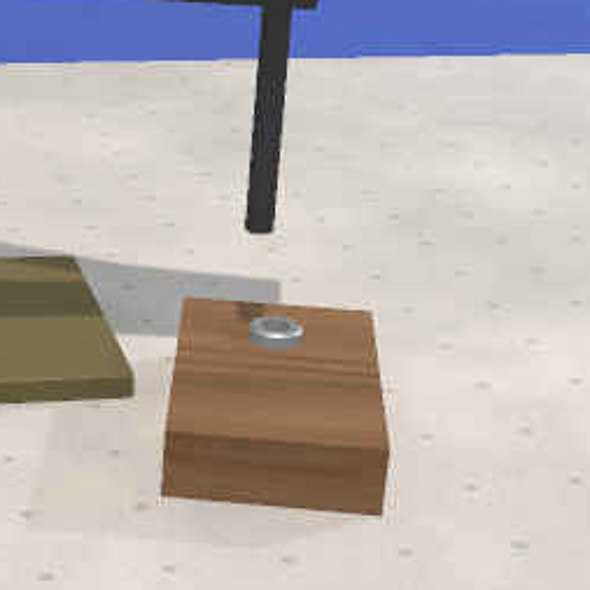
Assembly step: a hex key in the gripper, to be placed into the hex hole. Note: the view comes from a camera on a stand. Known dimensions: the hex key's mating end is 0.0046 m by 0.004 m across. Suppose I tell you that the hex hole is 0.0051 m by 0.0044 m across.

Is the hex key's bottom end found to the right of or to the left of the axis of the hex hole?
Left
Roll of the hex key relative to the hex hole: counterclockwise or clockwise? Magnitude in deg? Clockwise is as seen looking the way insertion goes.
Unclear from this view: probably between 21 degrees clockwise and 17 degrees counterclockwise. A closer look or another angle would help.
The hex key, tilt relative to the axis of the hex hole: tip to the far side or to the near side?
Near side
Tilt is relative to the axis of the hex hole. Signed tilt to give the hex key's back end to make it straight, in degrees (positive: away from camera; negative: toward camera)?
-8°
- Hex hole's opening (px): (276, 325)
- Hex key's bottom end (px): (258, 232)
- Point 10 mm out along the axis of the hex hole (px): (281, 267)
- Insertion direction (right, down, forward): [-0.02, 0.92, 0.39]
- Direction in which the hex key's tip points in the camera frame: [-0.04, 0.96, 0.27]
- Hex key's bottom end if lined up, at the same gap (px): (284, 234)
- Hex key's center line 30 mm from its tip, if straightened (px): (274, 46)
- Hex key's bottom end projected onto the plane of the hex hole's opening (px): (251, 322)
